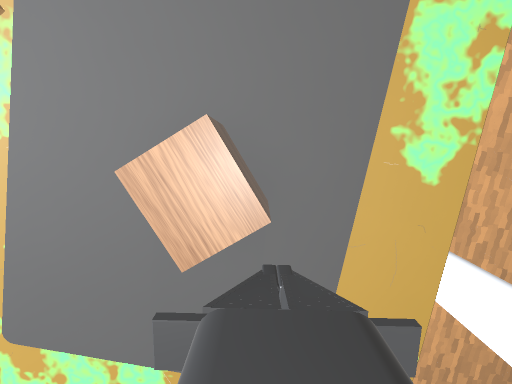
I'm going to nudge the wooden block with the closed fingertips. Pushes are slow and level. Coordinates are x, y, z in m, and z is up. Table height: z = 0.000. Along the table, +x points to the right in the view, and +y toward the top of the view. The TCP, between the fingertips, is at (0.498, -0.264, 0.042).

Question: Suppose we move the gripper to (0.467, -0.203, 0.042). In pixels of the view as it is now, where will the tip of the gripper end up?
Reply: (225, 180)

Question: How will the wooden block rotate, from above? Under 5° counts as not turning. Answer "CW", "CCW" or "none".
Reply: CCW

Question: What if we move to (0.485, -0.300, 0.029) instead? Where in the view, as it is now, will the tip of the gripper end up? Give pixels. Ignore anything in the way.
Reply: (255, 317)

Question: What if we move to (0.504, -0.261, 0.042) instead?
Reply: (285, 274)

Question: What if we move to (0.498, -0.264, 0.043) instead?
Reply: (276, 278)

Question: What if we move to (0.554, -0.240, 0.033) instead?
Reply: (363, 236)
